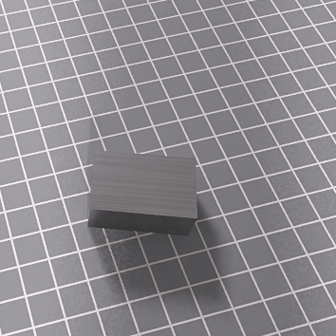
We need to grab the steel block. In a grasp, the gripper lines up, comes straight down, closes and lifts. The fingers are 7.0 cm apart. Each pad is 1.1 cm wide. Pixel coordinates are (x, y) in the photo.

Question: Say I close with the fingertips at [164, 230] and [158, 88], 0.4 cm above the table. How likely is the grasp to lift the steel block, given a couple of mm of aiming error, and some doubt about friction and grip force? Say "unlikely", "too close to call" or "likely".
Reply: too close to call
